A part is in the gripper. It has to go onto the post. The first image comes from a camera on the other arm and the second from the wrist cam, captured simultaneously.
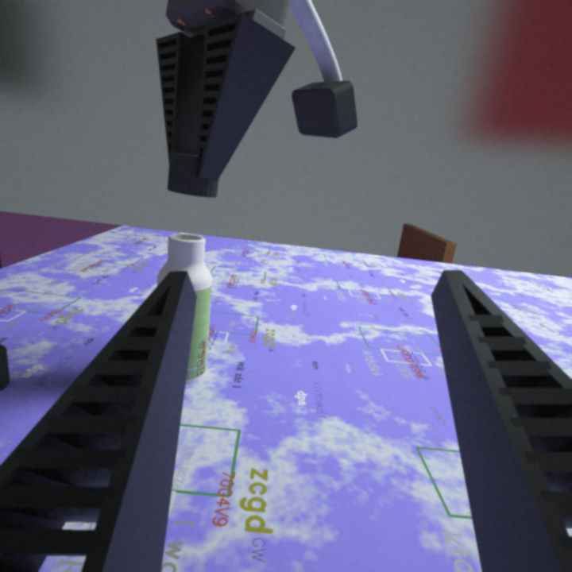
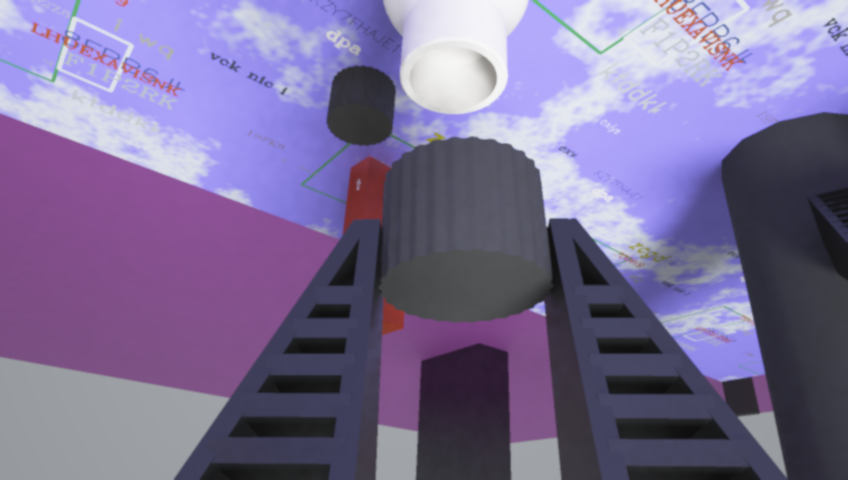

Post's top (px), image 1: [187, 237]
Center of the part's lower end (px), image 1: [192, 193]
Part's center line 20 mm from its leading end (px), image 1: [195, 161]
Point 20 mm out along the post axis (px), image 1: [188, 207]
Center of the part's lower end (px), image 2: [462, 186]
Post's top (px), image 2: [453, 80]
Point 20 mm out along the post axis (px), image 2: [451, 150]
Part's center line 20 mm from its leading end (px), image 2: [464, 274]
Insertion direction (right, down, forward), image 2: [0.04, -0.89, 0.46]
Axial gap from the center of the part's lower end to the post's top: 30.0 mm
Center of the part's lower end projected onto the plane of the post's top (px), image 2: [463, 76]
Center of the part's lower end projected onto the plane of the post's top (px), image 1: [190, 237]
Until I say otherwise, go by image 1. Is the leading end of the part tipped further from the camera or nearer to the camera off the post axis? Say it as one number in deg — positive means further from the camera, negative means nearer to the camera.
+1
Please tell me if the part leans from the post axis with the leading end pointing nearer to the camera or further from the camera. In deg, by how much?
Further, 1°
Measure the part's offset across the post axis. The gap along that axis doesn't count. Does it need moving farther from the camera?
Yes.
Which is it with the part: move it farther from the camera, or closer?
Move it farther from the camera, 1.5 mm.
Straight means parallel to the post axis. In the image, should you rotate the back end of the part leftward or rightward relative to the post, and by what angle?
Leftward, 3°
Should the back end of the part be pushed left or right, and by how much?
Left, 3°
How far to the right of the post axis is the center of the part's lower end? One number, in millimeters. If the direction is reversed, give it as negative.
+2.1
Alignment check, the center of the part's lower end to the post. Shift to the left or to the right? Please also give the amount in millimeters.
Left, 2.1 mm
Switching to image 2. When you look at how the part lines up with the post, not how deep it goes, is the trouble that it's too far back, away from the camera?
No
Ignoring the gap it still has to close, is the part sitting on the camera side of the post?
Yes
